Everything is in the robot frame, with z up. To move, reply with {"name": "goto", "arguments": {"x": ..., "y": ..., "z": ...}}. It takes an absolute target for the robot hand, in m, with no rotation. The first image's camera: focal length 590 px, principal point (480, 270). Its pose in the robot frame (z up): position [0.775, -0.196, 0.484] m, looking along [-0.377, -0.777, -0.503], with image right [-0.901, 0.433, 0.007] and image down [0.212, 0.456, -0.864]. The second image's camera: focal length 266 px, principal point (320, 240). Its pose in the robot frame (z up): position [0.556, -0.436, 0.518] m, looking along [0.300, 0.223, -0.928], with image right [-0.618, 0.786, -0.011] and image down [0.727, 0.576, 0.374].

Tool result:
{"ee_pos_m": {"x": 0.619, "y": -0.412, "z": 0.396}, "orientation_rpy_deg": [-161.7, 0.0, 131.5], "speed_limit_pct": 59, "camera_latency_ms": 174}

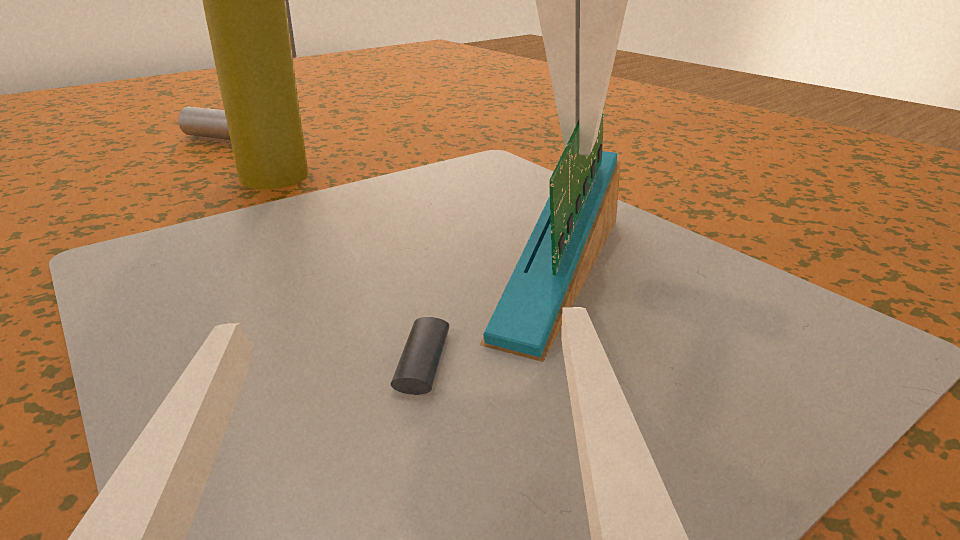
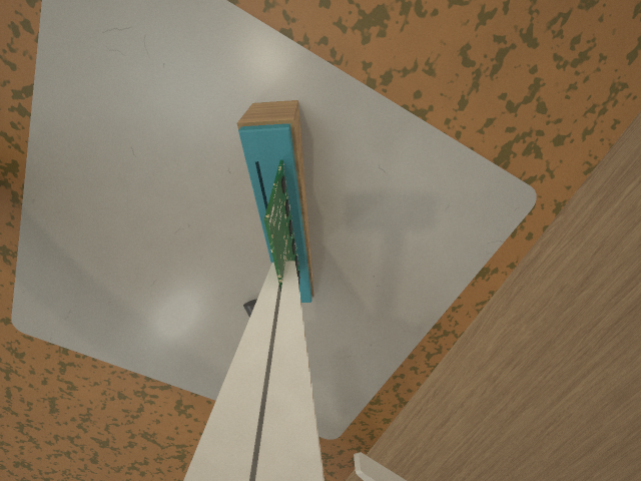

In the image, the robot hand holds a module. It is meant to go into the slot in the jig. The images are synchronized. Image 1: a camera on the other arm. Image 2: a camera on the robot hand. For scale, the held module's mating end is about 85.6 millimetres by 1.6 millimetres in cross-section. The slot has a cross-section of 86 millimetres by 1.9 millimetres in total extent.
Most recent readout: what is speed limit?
59%

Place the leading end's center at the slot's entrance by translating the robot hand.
{"name": "goto", "arguments": {"x": 0.628, "y": -0.422, "z": 0.394}}

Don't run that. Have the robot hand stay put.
{"name": "goto", "arguments": {"x": 0.619, "y": -0.412, "z": 0.396}}
